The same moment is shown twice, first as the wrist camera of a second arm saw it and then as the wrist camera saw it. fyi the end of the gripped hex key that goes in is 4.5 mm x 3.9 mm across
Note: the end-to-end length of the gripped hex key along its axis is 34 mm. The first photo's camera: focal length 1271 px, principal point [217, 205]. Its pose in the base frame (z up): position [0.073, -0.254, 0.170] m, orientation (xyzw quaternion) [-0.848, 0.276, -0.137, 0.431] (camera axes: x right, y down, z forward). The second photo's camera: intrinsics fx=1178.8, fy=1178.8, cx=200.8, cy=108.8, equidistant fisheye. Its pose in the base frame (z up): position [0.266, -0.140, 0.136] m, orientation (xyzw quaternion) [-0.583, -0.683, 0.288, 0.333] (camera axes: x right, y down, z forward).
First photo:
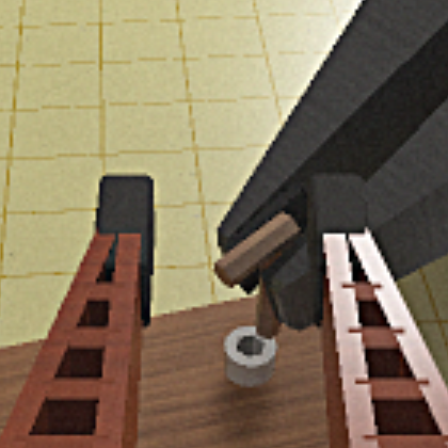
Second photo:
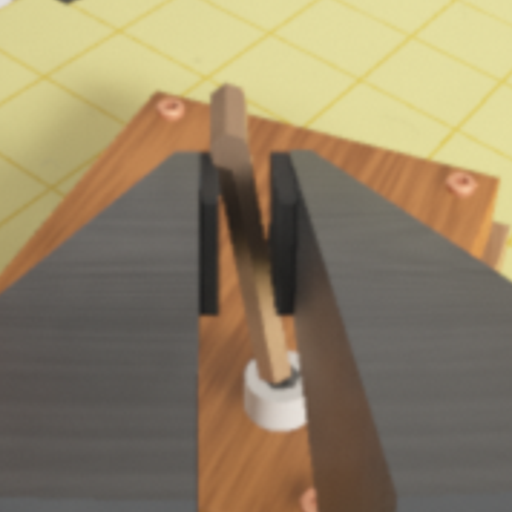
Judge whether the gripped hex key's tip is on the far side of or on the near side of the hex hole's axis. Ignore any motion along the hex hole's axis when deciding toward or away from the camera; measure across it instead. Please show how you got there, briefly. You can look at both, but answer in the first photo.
The first photo: tip at [267, 329], hex hole at [250, 345]
The second photo: tip at [274, 373], hex hole at [281, 375]
Let g be the gap along the axis, d the offset away from the first photo's camera, and s the offset to the right in the first photo
s ≈ 2.6 mm
In the first photo it looks 3.1 mm out along the axis: 0.65 g + 0.76 d - 0.01 s = 3.1
In the second photo it looks 0.2 mm out along the axis: 0.67 g - 0.48 d - 0.56 s = 0.2
Solving: g = 3.4 mm, d = 1.2 mm
Final answer: Far side

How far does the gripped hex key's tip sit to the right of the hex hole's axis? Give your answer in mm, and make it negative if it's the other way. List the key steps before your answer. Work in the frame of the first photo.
Tip at [267, 329], hex hole at [250, 345]
Gap along the axis ≈ 3.3 mm
Pushed straight in, it lands at [265, 341]
Its miss has a component of 15.0 px right
Scale that way ≈ 5.86 px/mm
Offset = 15.0 / 5.86 = 2.6 mm
Final answer: +2.6

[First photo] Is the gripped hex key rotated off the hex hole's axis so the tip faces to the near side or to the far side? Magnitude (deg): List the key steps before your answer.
Tip at [267, 329]
30 mm back along its center line: [278, 239]
If it were straight, that would be at [278, 199]
The difference has a component of 35.0 px to the near side
At about 4.57 px/mm, that's 35.0 / 4.57 = 7.7 mm
Its rear end leans asin(7.7 / 30) = 15° that way, so its tip points to the far side
Final answer: Far side, 15°
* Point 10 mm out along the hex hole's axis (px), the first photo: [253, 306]
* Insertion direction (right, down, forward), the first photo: [-0.03, 0.73, 0.69]
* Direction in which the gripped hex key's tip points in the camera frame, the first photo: [-0.02, 0.53, 0.85]
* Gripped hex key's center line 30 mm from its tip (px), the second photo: [232, 156]
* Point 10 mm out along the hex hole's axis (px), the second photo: [284, 319]
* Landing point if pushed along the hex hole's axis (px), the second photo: [273, 391]

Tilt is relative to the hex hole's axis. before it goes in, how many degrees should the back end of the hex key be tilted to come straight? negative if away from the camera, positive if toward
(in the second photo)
+9°

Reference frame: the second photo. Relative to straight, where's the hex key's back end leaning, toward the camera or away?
It's leaning away from the camera.
